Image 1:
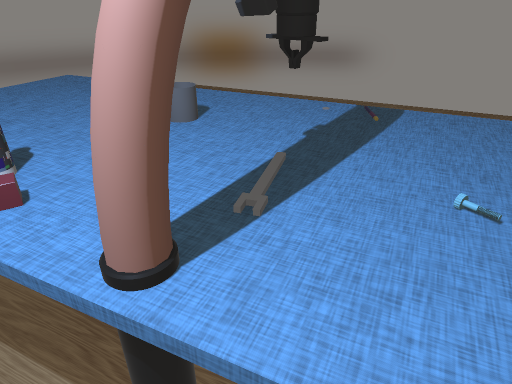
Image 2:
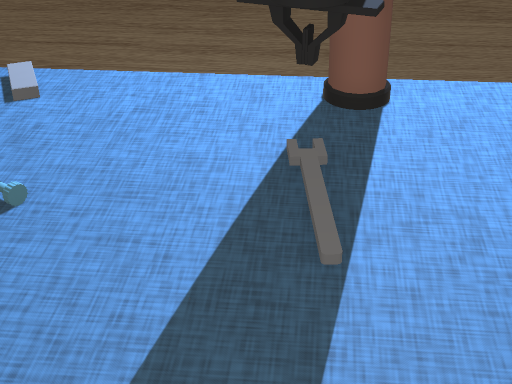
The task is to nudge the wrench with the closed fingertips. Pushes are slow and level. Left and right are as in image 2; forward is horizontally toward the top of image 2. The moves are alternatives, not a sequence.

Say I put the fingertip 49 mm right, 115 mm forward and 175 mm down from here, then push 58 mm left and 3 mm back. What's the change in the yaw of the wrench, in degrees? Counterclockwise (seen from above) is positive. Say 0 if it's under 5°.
22

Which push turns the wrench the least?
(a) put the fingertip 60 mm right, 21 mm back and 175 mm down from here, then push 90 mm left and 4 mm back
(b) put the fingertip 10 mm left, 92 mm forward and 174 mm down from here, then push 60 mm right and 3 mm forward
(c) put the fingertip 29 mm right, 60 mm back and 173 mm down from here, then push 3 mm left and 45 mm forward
(c)

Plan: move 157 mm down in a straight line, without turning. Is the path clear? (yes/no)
yes

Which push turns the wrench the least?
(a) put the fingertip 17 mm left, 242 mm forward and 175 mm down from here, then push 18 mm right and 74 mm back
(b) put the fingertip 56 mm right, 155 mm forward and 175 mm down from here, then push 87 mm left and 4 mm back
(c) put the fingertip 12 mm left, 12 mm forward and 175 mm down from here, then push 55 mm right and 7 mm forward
(a)

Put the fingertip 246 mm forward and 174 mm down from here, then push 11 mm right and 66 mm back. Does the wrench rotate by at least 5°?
No

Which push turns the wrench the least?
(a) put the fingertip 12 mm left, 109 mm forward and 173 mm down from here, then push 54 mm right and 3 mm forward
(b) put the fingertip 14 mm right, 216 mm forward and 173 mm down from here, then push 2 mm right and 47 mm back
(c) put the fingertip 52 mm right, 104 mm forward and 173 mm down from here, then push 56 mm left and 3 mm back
(b)
